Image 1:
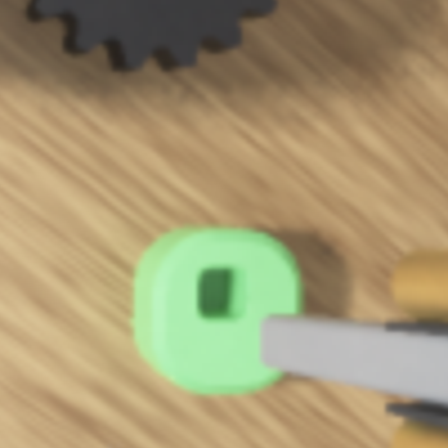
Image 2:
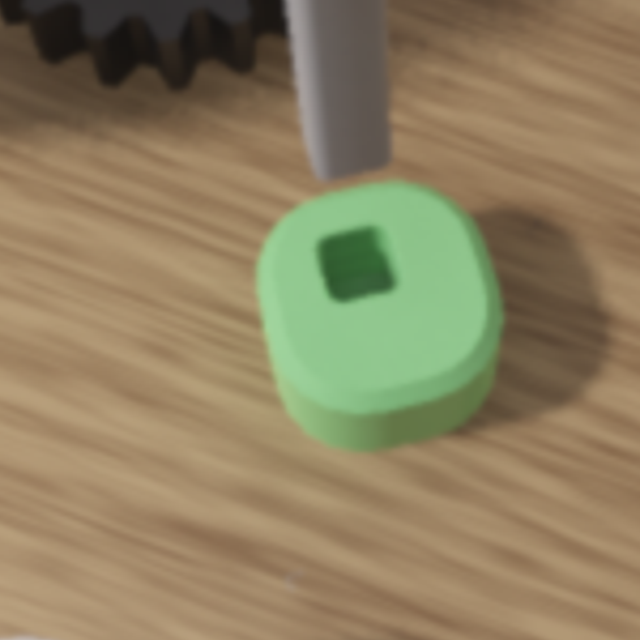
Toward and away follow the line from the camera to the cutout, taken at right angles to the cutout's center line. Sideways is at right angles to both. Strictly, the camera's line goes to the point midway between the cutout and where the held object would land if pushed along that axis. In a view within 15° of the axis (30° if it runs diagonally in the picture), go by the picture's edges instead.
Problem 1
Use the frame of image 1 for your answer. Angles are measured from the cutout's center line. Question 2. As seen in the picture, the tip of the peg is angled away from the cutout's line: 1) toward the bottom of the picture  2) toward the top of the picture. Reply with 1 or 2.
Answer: 1
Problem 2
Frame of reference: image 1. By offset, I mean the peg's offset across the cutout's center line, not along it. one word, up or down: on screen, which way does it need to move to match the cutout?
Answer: up
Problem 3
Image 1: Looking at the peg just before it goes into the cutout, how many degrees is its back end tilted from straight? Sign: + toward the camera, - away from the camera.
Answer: +2°
